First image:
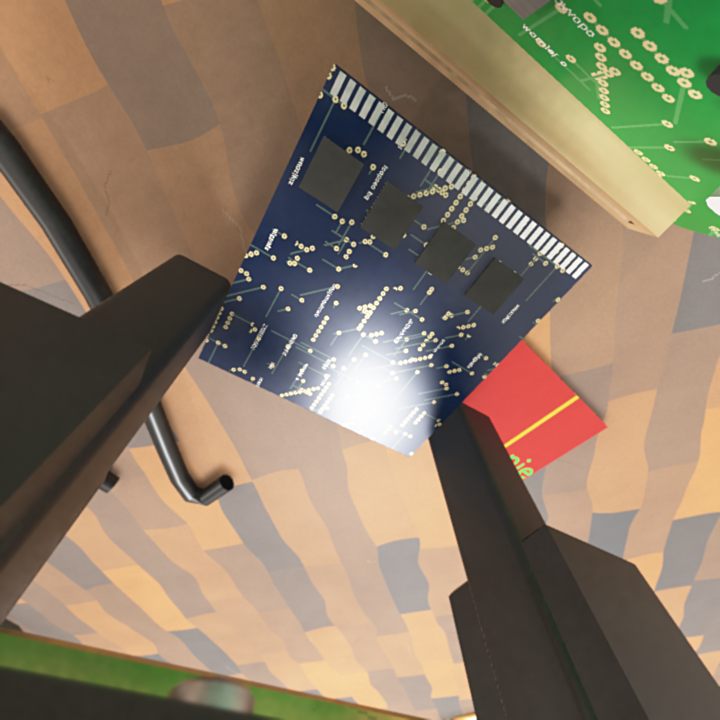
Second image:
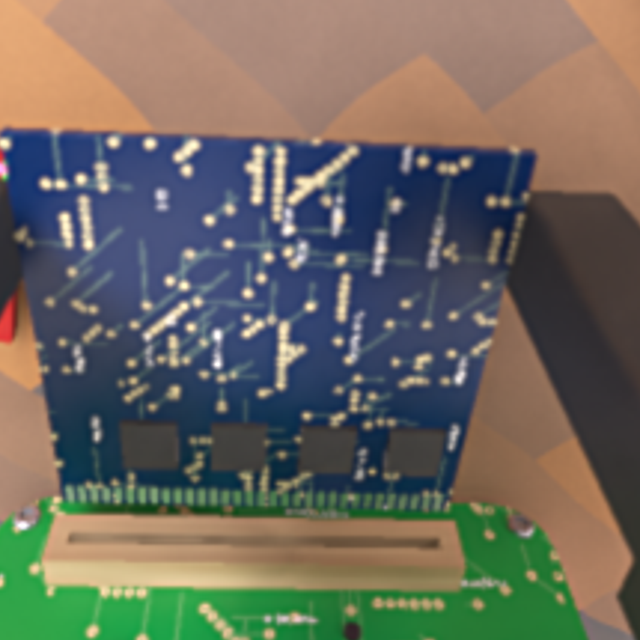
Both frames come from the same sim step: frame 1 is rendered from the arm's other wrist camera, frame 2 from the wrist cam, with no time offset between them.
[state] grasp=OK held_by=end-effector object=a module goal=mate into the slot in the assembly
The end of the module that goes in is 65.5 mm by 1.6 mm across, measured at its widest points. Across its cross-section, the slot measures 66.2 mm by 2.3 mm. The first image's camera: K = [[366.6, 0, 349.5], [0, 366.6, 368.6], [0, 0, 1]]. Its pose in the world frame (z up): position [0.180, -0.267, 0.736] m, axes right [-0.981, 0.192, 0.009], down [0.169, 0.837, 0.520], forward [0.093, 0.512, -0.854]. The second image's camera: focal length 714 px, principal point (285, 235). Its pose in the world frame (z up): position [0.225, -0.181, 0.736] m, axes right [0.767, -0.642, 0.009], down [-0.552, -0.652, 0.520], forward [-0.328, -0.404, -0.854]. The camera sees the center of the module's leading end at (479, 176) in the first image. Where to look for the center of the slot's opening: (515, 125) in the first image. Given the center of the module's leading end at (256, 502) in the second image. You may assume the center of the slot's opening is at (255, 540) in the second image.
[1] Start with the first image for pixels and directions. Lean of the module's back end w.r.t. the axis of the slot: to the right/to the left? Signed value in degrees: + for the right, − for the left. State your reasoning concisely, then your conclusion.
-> Leading end at (479, 176)
50 mm back along its center line: (346, 364)
If it were straight, that would be at (348, 365)
The difference has a component of 2.0 px to the left
At about 3.91 px/mm, that's 2.0 / 3.91 = 0.5 mm
Its back end leans asin(0.5 / 50) = 1° that way, so its leading end points to the right
Answer: -1
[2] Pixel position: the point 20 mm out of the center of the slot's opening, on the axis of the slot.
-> (446, 224)
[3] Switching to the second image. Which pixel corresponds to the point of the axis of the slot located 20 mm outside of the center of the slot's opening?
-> (257, 462)
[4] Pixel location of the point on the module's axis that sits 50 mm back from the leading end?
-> (267, 258)
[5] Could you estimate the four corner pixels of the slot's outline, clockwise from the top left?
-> (73, 531), (436, 537), (438, 548), (70, 542)
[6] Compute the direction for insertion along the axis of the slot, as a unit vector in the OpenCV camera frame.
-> [-0.04, 0.85, 0.52]
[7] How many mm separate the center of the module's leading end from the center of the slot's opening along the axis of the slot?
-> 9.8 mm
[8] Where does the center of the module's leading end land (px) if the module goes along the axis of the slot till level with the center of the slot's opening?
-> (255, 539)
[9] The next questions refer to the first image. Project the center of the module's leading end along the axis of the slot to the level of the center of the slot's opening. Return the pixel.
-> (514, 125)
